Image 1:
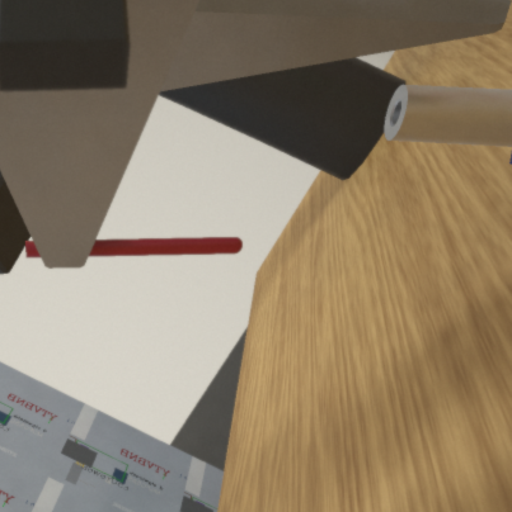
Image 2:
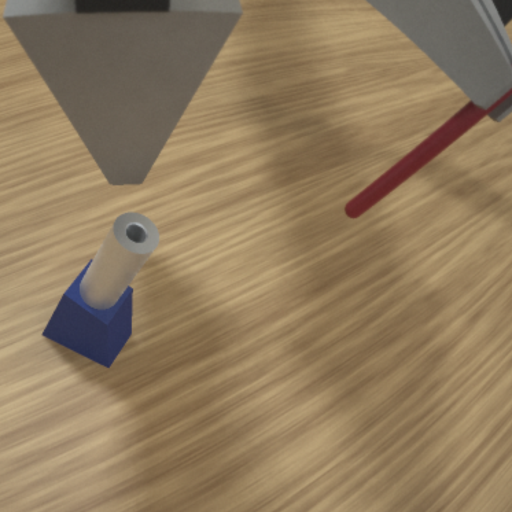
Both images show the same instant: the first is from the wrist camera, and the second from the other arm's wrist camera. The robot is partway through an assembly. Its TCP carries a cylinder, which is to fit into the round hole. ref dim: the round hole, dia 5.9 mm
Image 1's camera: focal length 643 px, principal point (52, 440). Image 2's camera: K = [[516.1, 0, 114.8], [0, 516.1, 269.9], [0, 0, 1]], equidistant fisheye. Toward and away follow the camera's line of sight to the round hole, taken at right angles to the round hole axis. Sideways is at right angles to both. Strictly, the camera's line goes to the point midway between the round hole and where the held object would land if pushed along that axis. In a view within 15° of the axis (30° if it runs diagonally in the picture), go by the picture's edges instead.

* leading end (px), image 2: (347, 214)
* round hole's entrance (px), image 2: (136, 232)
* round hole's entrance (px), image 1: (395, 112)
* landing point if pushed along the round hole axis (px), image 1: (392, 254)

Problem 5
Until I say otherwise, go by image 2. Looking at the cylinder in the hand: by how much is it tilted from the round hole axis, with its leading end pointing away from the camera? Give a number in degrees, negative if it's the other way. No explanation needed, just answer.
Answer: -4

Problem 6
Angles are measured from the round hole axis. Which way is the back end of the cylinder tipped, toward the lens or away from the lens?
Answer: Away from the lens
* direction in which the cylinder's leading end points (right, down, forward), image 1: [1.00, -0.01, -0.02]
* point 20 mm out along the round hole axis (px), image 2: (164, 188)
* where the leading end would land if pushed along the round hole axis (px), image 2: (264, 287)

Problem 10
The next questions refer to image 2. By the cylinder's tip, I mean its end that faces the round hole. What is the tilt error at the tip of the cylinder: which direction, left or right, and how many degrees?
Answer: Left, 5°

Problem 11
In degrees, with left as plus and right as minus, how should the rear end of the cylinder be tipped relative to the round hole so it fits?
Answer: +5°
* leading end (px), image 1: (242, 245)
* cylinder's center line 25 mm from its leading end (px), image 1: (148, 247)
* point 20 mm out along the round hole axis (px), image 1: (320, 109)
